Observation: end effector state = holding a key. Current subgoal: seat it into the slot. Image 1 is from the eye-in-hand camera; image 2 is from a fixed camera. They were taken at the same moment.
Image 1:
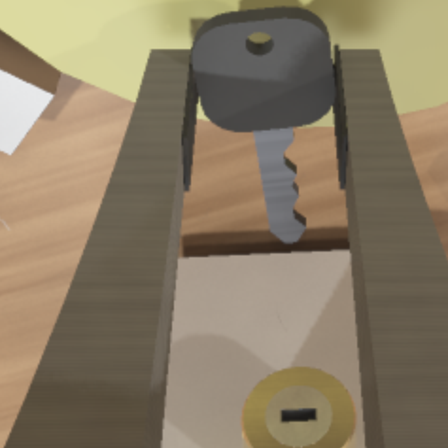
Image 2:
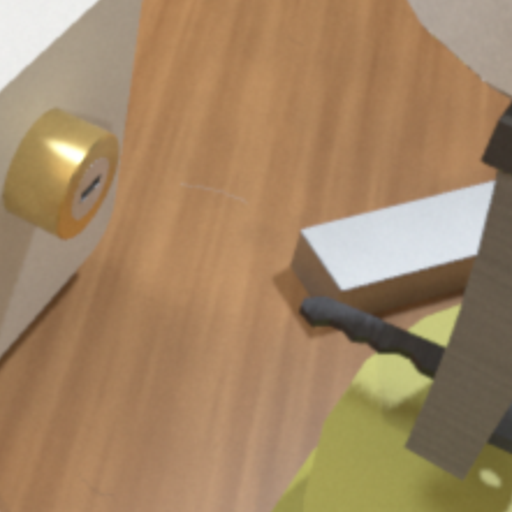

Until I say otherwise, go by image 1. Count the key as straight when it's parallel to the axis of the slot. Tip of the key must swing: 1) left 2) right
1
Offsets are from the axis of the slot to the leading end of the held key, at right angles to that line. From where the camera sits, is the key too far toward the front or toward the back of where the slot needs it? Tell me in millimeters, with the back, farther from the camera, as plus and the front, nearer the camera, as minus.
+3 mm
